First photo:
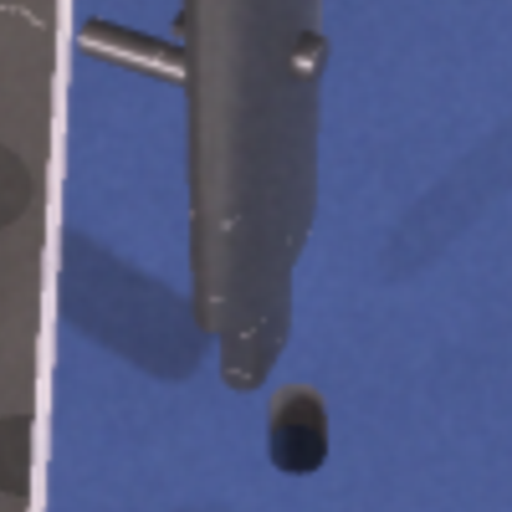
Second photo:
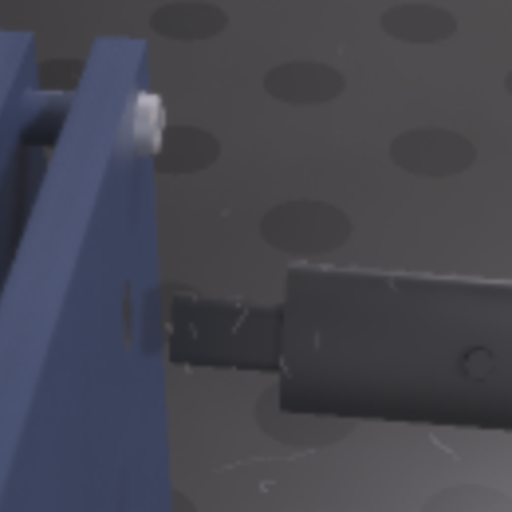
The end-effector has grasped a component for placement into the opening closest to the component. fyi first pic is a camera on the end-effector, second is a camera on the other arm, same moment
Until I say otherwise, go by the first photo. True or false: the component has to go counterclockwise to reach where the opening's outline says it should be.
True.

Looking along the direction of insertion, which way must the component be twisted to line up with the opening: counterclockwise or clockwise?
counterclockwise

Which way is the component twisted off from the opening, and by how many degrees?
Clockwise, 24°

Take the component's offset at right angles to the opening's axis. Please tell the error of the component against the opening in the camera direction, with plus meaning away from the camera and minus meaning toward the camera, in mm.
+3.2 mm

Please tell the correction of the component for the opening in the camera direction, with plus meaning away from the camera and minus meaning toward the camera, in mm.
-3.2 mm

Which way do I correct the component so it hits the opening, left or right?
right
